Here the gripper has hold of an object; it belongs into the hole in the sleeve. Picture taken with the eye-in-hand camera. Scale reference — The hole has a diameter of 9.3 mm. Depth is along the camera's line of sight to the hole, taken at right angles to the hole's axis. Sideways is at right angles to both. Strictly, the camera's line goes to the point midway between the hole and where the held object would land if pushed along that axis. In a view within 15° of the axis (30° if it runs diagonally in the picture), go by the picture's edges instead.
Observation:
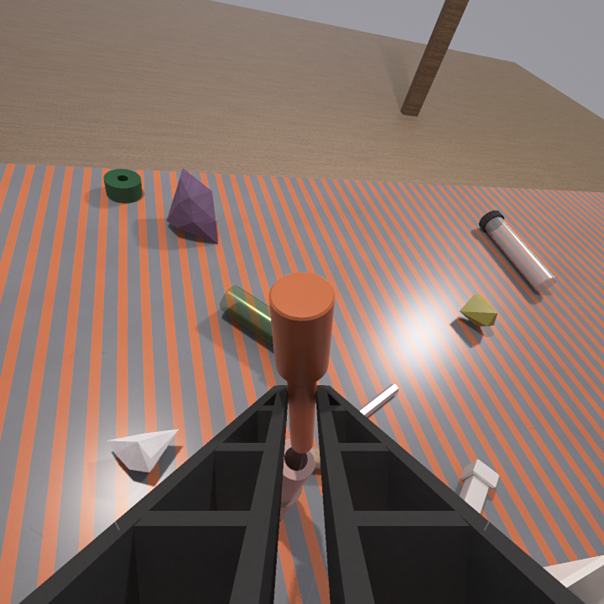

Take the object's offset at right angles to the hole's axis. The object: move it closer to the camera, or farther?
Closer

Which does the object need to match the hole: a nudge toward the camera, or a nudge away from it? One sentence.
It needs a nudge toward the camera.

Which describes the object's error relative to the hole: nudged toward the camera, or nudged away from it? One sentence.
It's nudged away from the camera.

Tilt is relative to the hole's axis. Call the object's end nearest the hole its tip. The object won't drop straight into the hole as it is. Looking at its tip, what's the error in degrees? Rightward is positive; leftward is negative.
+11.2°
